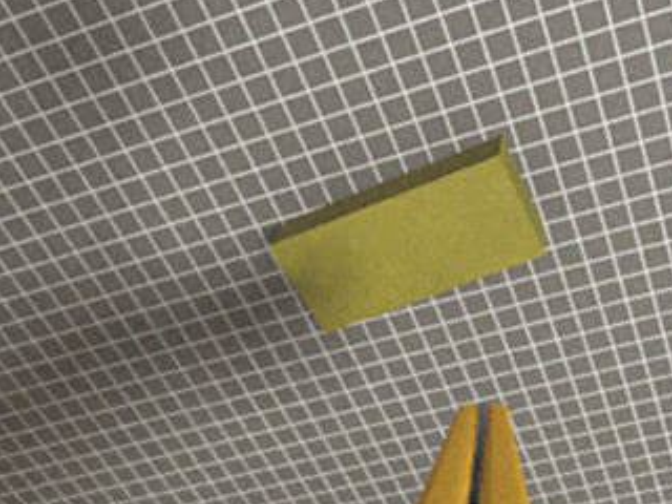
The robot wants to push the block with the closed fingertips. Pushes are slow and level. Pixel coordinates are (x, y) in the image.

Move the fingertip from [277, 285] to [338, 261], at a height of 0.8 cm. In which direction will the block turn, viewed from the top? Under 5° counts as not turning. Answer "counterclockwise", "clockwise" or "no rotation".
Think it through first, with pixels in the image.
In the image, it goes mostly right.
The center of mass is at [411, 236]. Projected to the push's height, it's at [412, 232].
The push's line passes through the center of mass.
Pushing right, through the center of mass, slides it with almost no turn.
Answer: no rotation
